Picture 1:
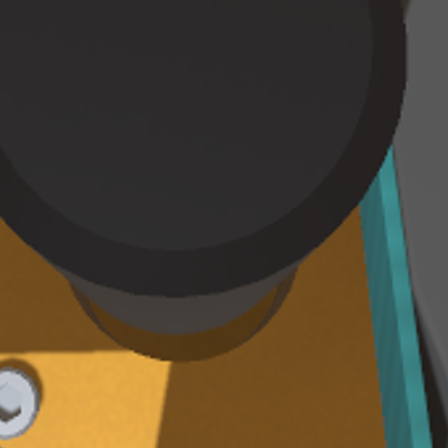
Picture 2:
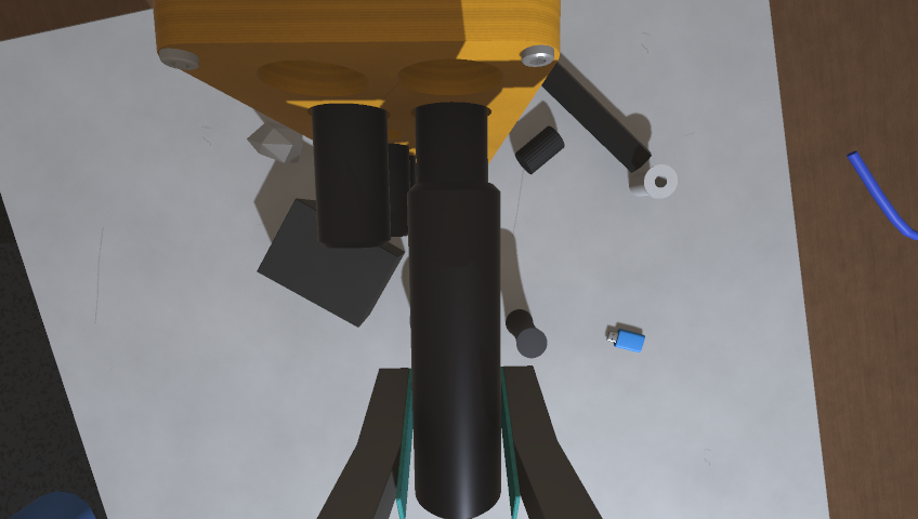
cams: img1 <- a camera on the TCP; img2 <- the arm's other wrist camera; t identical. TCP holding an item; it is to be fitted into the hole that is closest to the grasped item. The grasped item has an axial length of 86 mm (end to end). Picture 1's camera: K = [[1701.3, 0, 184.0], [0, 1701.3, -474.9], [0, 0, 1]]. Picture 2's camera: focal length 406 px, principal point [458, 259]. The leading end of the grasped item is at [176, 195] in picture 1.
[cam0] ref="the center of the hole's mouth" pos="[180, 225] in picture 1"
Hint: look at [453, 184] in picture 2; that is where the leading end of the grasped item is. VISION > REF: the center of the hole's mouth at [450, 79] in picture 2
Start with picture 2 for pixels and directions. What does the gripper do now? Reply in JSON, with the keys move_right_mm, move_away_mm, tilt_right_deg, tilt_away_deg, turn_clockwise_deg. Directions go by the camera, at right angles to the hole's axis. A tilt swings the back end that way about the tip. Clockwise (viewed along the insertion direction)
{"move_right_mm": -0.4, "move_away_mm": -0.8, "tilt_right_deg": 0, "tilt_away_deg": 0, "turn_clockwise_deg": 0}
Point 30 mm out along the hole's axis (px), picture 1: [181, 200]
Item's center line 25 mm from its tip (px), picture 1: [176, 167]
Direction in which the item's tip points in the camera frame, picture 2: [-0.01, -0.99, -0.11]
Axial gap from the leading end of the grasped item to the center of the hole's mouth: 26.0 mm
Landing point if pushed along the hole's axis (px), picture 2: [452, 80]
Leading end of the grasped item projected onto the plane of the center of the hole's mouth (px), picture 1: [176, 218]
